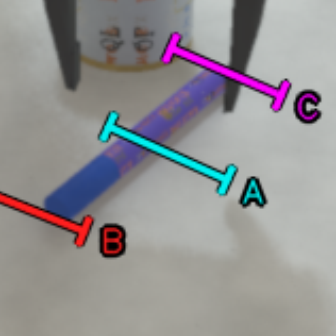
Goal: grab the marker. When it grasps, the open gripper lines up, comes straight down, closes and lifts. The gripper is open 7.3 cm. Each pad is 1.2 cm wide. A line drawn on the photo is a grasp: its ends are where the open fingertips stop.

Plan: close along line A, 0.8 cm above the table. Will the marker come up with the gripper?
Yes.
